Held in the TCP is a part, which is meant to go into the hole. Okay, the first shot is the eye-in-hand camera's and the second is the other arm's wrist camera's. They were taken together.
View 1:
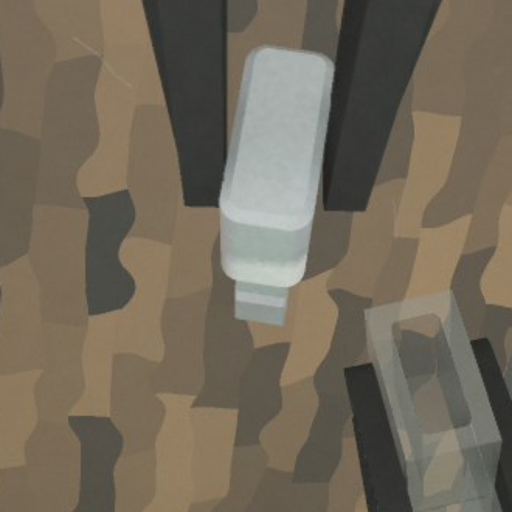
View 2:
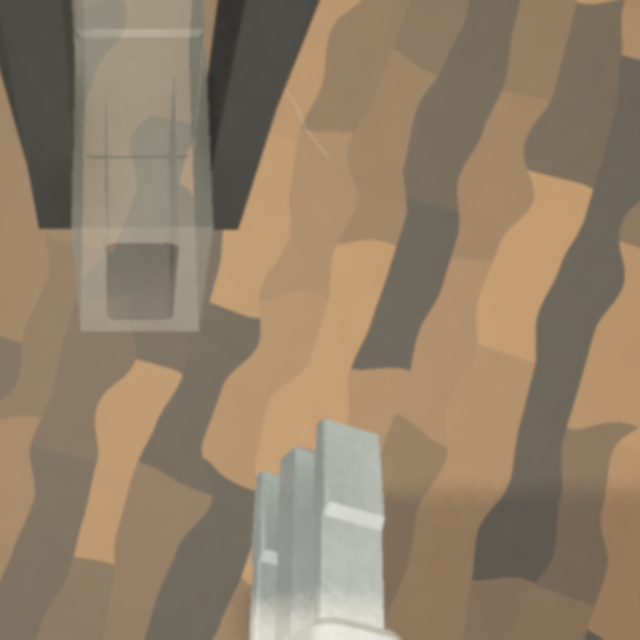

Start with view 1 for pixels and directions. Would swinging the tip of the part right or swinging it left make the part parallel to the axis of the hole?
right

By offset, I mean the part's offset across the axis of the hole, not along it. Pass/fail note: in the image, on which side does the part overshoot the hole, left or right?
Left

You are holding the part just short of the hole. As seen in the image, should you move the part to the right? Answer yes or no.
Yes

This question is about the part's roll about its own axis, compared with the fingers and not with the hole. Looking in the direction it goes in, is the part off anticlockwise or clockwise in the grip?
clockwise

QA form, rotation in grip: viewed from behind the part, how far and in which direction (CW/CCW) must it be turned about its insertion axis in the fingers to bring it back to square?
8° CCW

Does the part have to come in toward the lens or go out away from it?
in

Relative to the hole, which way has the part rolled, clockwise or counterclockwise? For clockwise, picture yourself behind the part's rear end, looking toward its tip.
clockwise

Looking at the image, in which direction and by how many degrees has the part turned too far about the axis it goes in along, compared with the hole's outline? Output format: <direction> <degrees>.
clockwise 20

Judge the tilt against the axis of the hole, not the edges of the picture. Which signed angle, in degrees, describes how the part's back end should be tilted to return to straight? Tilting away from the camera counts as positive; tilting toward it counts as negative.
+9°

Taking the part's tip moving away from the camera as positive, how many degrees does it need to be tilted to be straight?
-9°
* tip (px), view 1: (267, 268)
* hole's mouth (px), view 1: (430, 372)
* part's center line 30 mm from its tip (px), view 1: (276, 164)
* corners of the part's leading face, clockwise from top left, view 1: (252, 213), (299, 221), (283, 325), (234, 318)
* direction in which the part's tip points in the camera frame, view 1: [-0.02, 0.39, 0.92]
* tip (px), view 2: (315, 456)
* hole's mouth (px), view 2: (140, 284)
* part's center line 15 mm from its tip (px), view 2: (313, 599)
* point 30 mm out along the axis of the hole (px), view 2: (144, 600)
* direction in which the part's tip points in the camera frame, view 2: [0.12, -0.80, 0.59]
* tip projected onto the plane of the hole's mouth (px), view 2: (305, 339)
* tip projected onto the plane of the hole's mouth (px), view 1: (278, 314)

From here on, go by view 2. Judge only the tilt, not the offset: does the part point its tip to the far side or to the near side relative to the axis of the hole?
far side
